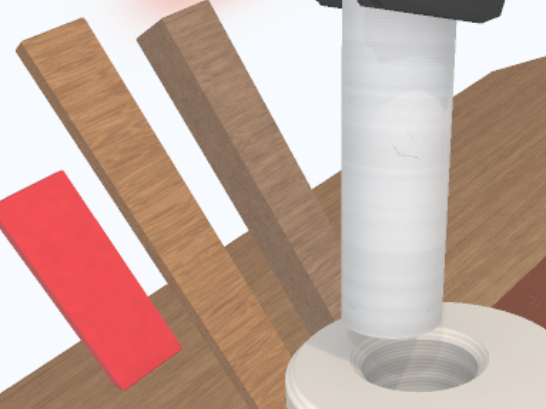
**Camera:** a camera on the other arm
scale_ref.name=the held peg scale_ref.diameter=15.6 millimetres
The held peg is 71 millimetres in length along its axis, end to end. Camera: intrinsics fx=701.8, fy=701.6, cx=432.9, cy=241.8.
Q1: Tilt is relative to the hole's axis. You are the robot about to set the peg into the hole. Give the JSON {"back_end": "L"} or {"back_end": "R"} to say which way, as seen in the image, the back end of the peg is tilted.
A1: {"back_end": "R"}

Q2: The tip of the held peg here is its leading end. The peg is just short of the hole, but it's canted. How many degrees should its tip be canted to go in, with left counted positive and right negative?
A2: -2°

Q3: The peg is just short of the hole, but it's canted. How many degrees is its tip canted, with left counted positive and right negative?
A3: +2°

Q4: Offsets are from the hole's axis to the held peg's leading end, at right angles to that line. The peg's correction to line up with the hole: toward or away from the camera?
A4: Toward

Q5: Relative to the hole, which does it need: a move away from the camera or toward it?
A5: toward

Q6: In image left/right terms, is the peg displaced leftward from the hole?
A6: Yes

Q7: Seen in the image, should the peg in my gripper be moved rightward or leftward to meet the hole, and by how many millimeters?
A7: Rightward, 4.2 mm

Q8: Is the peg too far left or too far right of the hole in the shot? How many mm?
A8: Left, 4.2 mm
